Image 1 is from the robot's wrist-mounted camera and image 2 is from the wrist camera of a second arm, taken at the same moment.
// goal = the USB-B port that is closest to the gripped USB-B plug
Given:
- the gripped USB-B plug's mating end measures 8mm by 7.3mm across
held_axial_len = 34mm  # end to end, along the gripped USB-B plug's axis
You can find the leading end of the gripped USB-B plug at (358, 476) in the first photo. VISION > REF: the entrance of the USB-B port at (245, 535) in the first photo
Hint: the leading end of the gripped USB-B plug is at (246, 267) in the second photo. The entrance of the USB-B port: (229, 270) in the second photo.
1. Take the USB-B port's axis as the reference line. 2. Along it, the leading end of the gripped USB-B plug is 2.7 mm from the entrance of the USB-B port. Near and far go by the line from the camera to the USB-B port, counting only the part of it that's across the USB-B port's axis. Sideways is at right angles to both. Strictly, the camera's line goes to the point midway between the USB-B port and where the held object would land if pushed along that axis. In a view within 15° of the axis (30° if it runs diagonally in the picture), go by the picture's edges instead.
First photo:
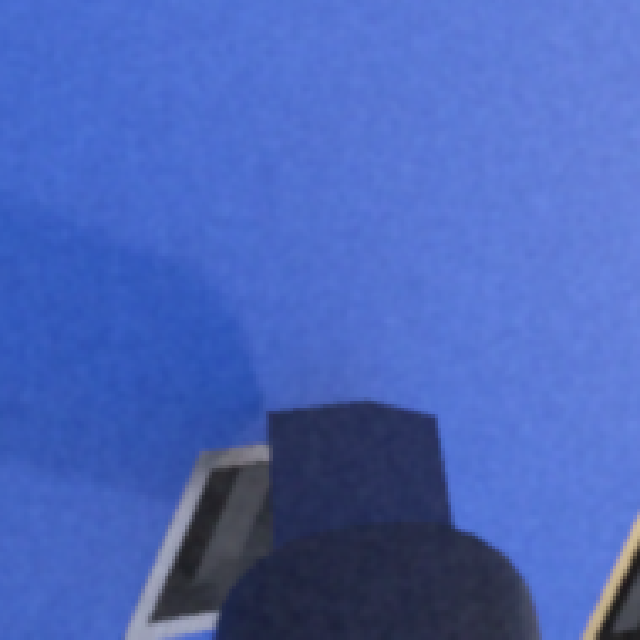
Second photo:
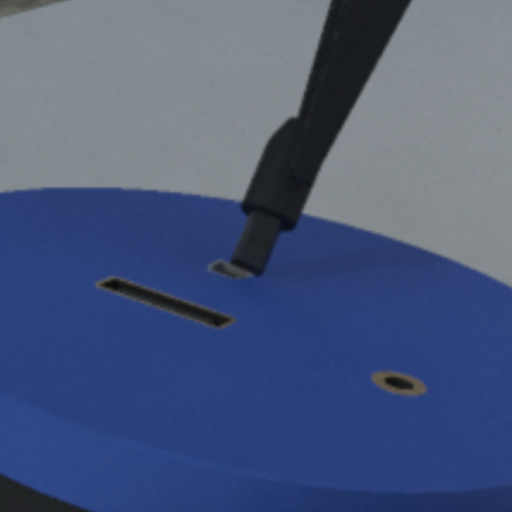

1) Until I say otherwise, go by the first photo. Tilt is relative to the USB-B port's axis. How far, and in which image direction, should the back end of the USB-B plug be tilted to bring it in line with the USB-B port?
21° to the right
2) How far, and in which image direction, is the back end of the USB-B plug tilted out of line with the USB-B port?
21° to the left
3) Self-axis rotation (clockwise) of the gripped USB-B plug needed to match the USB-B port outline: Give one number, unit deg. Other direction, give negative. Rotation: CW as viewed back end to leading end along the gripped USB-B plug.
26
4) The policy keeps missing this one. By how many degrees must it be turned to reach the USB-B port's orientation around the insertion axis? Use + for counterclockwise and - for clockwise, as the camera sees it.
-26°
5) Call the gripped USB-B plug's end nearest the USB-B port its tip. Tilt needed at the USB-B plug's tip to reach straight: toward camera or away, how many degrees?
Toward, 27°
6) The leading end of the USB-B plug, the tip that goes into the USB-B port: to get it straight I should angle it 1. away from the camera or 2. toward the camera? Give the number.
2
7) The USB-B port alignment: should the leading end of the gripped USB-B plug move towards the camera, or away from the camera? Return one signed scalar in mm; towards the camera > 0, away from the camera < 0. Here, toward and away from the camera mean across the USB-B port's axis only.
-1.4
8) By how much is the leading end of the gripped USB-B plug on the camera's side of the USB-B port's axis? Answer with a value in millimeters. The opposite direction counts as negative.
1.4
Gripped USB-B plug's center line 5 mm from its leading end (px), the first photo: (366, 548)
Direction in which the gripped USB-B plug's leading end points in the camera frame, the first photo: [-0.08, -0.30, 0.95]
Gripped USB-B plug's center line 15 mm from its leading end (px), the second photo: (272, 206)
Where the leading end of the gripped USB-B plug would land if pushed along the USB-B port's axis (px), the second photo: (244, 278)
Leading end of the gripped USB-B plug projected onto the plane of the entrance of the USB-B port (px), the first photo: (324, 437)
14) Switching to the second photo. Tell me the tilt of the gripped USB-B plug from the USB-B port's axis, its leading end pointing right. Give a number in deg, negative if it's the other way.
-11
